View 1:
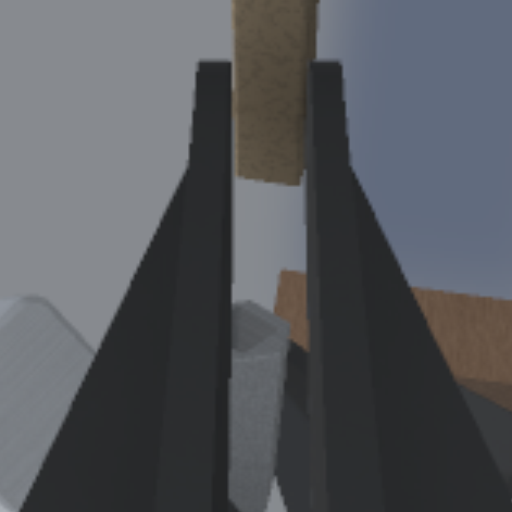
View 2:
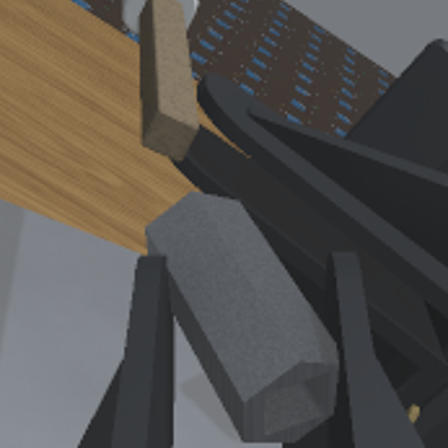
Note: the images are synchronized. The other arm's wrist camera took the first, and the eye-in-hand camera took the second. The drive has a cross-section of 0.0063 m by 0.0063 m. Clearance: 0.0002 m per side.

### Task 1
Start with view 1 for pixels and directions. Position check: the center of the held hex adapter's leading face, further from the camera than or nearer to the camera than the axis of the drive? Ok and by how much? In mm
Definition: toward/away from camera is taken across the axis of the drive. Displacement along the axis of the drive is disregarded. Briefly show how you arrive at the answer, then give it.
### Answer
View 1: leading end at (240, 329), drive at (273, 160)
View 2: leading end at (192, 234), drive at (170, 137)
Let g be the gap along the axis, d the offset away from view 1's camera, and s the offset to the right in view 1
s ≈ -3.4 mm
In view 1 it looks 20.0 mm out along the axis: 0.65 g - 0.76 d - 0.02 s = 20.0
In view 2 it looks 1.6 mm across the axis (right is positive): -0.76 d - 0.65 s = 1.6
Solving: g = 31.6 mm, d = 0.8 mm
=> 0.8 mm further

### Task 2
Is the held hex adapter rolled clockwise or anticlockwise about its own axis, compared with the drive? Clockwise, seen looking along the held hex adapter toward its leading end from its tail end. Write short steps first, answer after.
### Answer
Across its leading end, its midline runs from (203, 307) to (279, 352)
Matched to the drive, that would run from (190, 320) to (290, 337)
So it's rolled about 30° anticlockwise
=> anticlockwise

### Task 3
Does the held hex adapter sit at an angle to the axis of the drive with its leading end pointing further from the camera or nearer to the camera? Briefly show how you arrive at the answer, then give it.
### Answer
Leading end at (240, 329)
10 mm back along its center line: (234, 394)
If it were straight, that would be at (241, 372)
The difference has a component of 25.4 px nearer to the camera
At about 7.16 px/mm, that's 25.4 / 7.16 = 3.5 mm
Its tail end leans asin(3.5 / 10) = 20° that way, so its leading end points further from the camera
=> further

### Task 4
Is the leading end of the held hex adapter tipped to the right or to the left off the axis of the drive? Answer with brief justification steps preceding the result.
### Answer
Leading end at (240, 329)
10 mm back along its center line: (234, 394)
If it were straight, that would be at (241, 372)
The difference has a component of 5.8 px to the left
At about 8.09 px/mm, that's 5.8 / 8.09 = 0.7 mm
Its tail end leans asin(0.7 / 10) = 4° that way, so its leading end points to the right
=> right
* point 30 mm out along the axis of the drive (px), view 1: (269, 327)
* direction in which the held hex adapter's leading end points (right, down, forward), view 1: [0.09, -0.87, -0.49]
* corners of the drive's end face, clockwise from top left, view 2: (160, 112), (196, 128), (179, 160), (144, 145)
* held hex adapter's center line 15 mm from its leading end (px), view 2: (247, 324)
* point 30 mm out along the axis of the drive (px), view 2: (179, 250)
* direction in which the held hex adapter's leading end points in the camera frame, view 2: [-0.43, -0.70, 0.57]
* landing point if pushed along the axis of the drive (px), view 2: (180, 115)
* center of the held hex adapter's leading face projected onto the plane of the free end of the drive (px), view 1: (237, 153)

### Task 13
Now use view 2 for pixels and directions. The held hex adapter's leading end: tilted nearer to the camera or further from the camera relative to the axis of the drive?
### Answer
nearer
